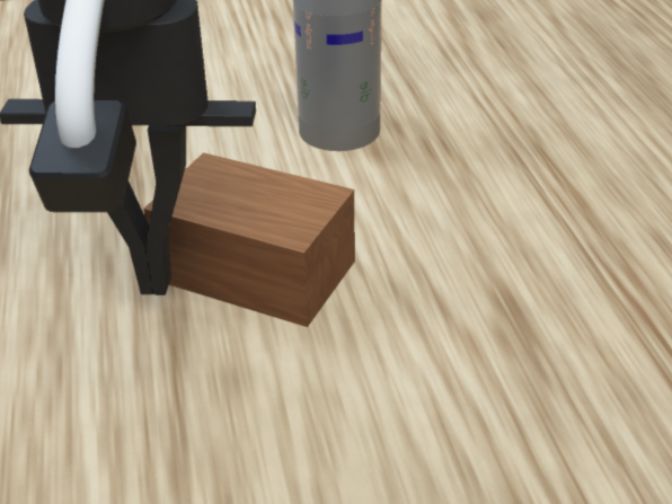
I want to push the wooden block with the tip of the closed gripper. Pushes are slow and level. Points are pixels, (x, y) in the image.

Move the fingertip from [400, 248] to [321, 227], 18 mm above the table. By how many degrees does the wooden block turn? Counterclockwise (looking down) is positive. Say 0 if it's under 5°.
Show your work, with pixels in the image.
In the image, it goes mostly left.
The center of mass is at [252, 236]. Projected to the push's height, it's at [253, 244].
The push's line passes above the center of mass.
Pushing left, above the center of mass, turns it counterclockwise.
Answer: 18
